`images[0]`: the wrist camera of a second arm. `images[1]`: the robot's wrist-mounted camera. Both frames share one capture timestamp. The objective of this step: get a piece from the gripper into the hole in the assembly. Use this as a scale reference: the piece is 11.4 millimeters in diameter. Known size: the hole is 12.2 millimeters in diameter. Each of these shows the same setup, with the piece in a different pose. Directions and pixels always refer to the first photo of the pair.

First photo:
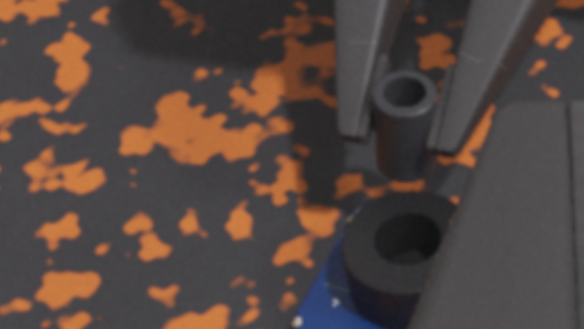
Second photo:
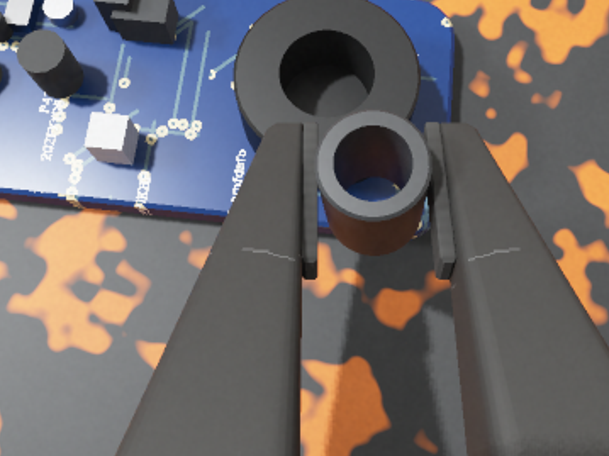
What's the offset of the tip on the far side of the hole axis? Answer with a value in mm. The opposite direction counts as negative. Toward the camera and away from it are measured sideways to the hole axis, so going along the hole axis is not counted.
18.5
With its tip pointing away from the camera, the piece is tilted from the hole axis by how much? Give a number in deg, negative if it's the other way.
1
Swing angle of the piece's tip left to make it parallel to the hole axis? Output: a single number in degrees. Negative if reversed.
-4
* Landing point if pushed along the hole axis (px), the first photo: [407, 162]
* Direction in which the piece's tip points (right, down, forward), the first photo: [-0.02, 0.69, 0.73]
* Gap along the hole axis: 0.6 mm

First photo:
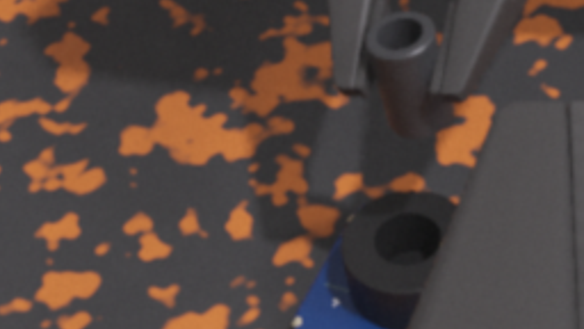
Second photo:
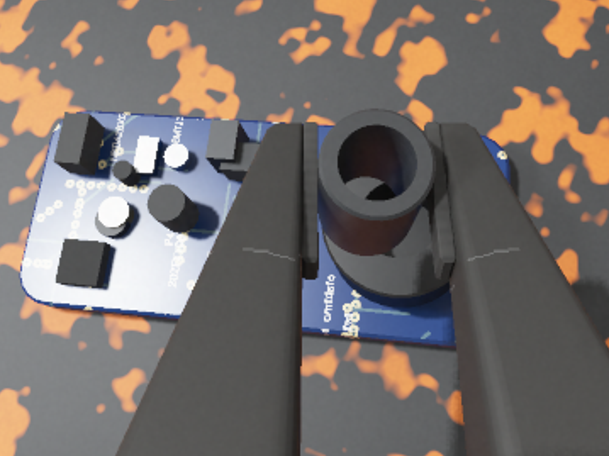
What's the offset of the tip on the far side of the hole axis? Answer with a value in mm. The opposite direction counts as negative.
3.5
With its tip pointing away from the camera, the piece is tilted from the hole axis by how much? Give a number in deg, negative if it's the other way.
-3
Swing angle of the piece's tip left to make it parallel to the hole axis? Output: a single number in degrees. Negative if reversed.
6
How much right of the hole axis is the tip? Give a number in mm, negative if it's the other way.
5.2
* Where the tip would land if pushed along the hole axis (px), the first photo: [434, 220]
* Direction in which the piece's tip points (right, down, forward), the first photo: [0.16, 0.71, 0.68]
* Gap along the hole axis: 27.1 mm
